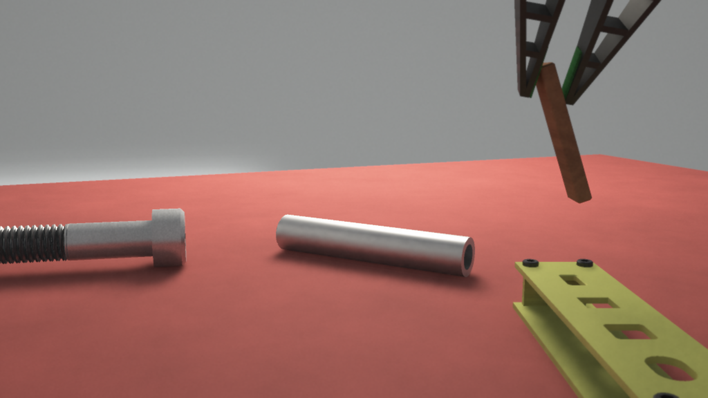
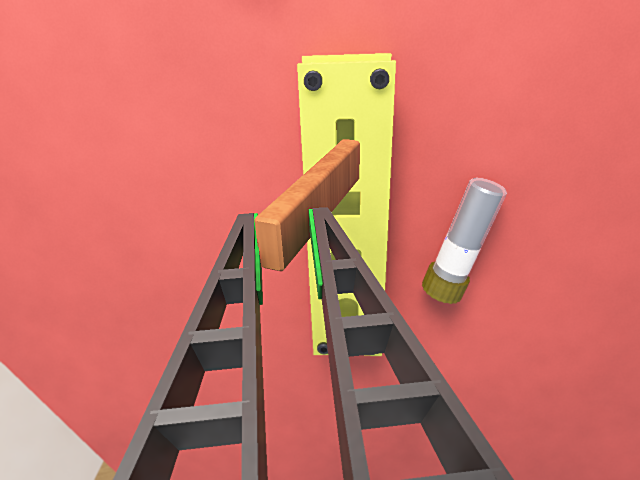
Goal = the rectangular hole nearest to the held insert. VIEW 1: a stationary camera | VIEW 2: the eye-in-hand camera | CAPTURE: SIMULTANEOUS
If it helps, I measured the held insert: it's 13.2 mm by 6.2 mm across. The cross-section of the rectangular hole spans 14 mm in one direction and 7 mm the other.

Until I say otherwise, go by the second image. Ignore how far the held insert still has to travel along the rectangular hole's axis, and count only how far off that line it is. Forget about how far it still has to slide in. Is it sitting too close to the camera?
Yes

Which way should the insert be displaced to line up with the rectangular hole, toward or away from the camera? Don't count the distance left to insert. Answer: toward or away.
away

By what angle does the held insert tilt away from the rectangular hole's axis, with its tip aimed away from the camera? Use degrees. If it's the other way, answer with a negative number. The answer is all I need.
0

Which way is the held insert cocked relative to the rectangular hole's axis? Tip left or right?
right

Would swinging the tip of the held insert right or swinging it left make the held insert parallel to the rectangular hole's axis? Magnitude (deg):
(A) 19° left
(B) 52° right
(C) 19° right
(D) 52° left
A
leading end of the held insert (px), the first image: (580, 198)
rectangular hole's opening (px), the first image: (572, 279)
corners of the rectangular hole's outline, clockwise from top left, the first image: (558, 274), (575, 274), (587, 285), (569, 285)
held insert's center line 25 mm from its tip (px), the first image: (563, 140)
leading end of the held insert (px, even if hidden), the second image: (351, 159)
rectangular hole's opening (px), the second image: (345, 137)
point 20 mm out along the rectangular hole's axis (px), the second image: (345, 155)
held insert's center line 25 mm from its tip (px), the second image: (321, 190)
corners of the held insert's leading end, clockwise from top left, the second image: (343, 140), (358, 142), (358, 177), (344, 175)
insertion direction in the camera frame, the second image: [0.06, -0.50, 0.86]
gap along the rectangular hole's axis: 3.3 cm
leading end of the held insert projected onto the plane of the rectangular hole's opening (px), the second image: (350, 129)
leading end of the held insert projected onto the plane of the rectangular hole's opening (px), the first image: (575, 277)
